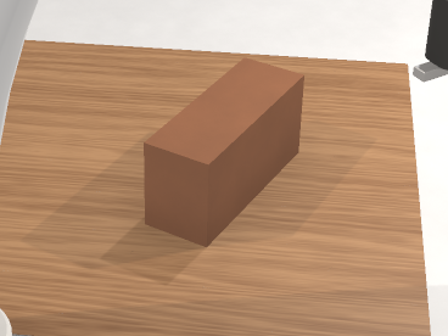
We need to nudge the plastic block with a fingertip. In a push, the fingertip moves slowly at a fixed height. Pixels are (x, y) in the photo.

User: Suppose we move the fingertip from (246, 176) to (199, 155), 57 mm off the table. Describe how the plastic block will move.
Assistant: It slides, and turns clockwise by about 20° (seen from above).
